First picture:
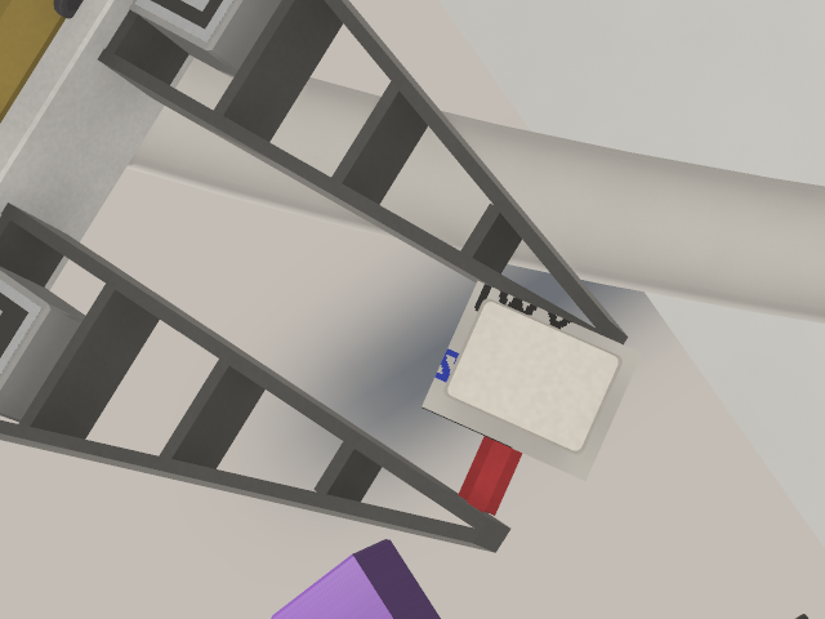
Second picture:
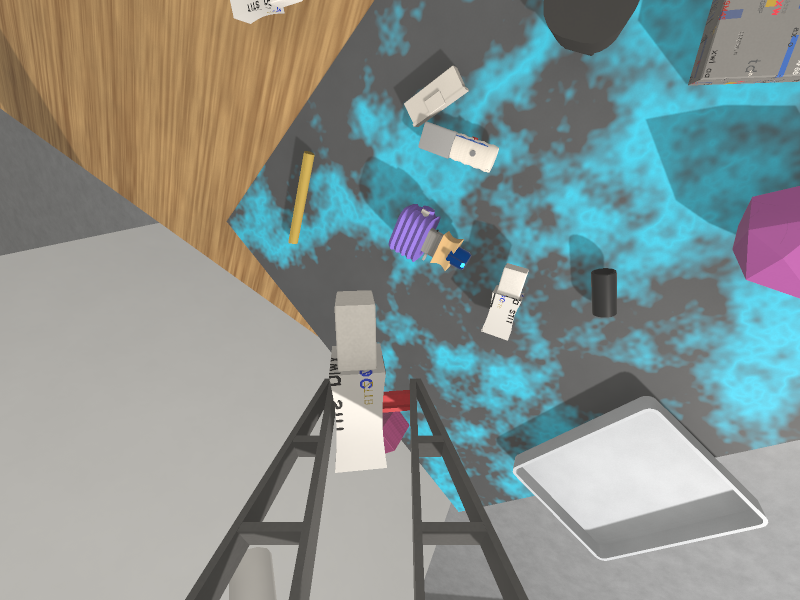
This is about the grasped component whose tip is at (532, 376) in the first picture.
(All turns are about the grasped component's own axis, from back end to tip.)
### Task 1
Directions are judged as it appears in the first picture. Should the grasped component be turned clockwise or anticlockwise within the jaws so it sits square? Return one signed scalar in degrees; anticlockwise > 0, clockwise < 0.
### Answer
-8

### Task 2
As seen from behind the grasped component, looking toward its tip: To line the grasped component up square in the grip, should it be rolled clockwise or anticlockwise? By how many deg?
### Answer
Anticlockwise, 8°
